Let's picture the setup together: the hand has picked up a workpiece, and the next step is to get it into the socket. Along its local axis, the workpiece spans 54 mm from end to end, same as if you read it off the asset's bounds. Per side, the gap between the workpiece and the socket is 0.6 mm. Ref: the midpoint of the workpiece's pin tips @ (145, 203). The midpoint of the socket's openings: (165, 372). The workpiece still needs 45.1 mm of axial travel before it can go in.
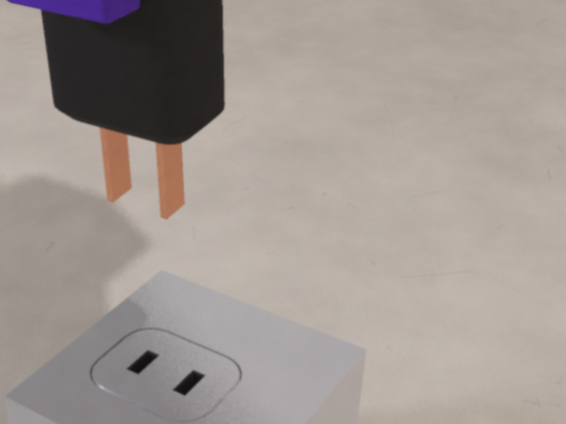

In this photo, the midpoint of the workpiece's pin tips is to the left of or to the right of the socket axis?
left
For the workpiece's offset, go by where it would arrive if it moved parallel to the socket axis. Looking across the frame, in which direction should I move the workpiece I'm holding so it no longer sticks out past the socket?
To the right.
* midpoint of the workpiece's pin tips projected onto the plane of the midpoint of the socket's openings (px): (152, 378)
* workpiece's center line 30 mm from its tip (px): (134, 61)
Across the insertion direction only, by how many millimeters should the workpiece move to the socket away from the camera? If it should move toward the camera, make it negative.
+2 mm
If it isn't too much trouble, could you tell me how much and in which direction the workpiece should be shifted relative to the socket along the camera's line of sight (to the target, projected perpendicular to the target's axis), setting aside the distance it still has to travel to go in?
2 mm away from the camera
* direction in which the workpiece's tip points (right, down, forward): [0.04, 0.82, 0.58]
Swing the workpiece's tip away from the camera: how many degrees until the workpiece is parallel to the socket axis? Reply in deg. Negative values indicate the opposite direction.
-1
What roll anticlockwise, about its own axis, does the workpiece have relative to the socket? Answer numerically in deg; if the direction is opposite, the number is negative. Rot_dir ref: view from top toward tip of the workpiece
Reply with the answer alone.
2
